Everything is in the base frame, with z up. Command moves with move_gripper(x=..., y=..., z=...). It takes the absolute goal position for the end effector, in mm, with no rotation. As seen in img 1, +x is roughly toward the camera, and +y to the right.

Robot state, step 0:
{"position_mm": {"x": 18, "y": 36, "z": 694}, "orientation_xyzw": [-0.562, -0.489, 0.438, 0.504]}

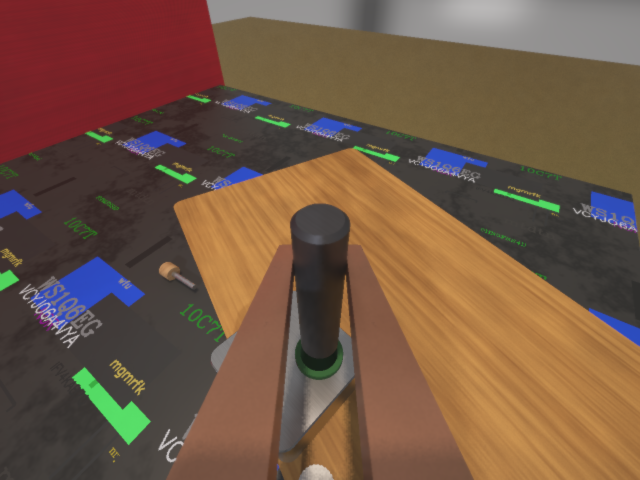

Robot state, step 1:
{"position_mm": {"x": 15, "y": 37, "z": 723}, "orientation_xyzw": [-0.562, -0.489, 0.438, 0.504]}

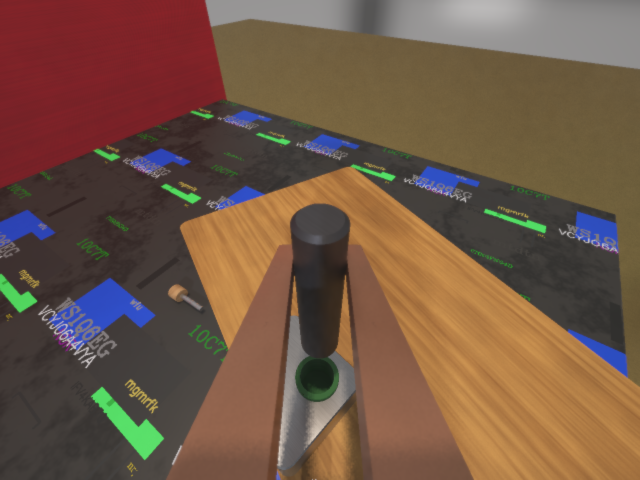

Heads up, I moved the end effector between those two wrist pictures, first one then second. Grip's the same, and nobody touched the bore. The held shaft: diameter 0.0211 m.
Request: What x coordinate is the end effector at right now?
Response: 15 mm
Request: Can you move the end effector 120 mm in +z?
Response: move_gripper(x=15, y=37, z=843)
